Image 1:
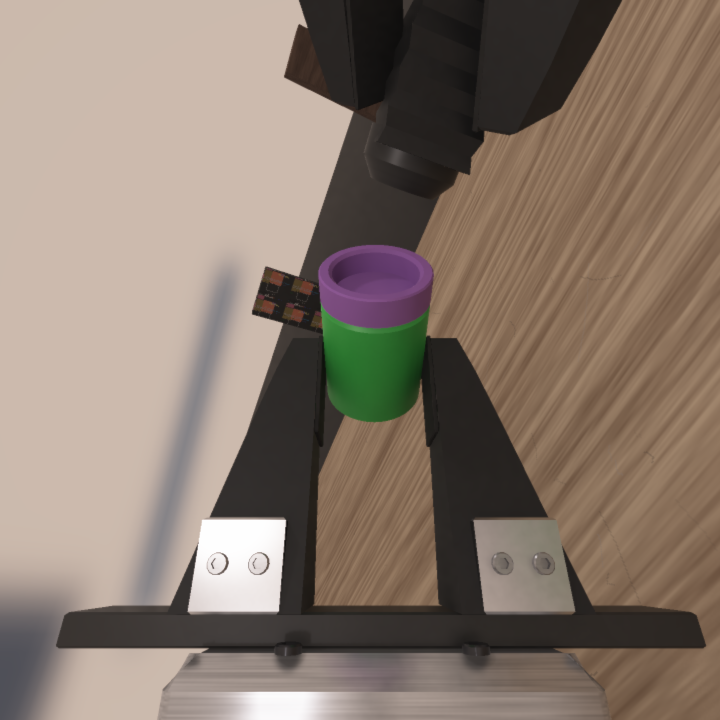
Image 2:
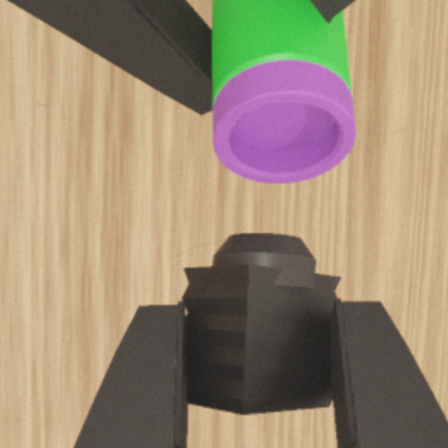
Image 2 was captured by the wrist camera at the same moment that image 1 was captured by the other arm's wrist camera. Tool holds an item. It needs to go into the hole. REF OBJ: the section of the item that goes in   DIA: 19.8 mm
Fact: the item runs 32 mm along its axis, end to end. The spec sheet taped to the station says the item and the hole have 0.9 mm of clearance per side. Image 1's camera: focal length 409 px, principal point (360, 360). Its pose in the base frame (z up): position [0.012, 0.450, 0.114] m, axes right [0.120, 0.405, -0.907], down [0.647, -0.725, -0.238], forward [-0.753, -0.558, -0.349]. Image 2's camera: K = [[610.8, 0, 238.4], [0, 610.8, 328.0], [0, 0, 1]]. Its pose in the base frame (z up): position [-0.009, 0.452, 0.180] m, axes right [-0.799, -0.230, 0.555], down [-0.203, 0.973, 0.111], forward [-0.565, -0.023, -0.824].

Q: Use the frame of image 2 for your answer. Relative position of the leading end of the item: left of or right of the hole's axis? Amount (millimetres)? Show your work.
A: Leading end at (265, 238), hole at (284, 143)
Gap along the axis ≈ 19.5 mm
Pushed straight in, it lands at (261, 153)
Its miss has a component of 22.6 px left
Scale that way ≈ 5.0 px/mm
Offset = 22.6 / 5.0 = 4.5 mm
=> left, 4.5 mm
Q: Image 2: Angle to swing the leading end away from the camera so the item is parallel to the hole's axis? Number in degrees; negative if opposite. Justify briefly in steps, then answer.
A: If it were straight, the item would be seen about 61° from end-on
It's seen about 82° from end-on
Its tail end leans 82 - 61 = 21° away from the camera, so its leading end points towards the camera
=> 21
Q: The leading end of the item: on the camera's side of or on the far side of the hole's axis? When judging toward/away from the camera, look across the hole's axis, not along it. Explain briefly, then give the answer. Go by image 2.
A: Image 2: leading end at (265, 238), hole at (284, 143)
Image 1: leading end at (402, 188), hole at (375, 269)
Let g be the gap along the axis, d the offset away from image 2's camera, and s the offset to the right in image 2
s ≈ -4.5 mm
In image 2 it looks 17.0 mm out along the axis: 0.79 g + 0.61 d + 0.01 s = 17.0
In image 1 it looks 5.2 mm across the axis (right is positive): 0.63 d - 0.77 s = 5.2
Solving: g = 19.4 mm, d = 2.8 mm
=> far side
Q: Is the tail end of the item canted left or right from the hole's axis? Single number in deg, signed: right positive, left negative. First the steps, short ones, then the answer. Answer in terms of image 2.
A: Leading end at (265, 238)
30 mm back along its center line: (258, 395)
If it were straight, that would be at (271, 390)
The difference has a component of 15.2 px left
At about 5.48 px/mm, that's 15.2 / 5.48 = 2.8 mm
Its tail end leans asin(2.8 / 30) = 5° that way, so its leading end points right
=> -5
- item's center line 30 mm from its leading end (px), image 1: (461, 15)
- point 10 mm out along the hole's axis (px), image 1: (376, 229)
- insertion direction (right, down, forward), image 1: [0.01, 0.76, 0.65]
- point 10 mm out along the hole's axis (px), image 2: (286, 186)
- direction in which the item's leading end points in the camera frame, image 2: [0.04, -1.00, -0.01]
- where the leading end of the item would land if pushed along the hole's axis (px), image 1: (397, 271)
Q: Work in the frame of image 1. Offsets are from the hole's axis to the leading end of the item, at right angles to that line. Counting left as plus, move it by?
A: 5.2 mm
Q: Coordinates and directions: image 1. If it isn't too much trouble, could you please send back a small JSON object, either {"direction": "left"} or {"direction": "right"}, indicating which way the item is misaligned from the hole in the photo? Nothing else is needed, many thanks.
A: {"direction": "right"}
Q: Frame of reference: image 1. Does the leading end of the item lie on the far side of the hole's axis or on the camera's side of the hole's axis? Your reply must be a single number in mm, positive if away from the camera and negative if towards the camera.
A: -0.6
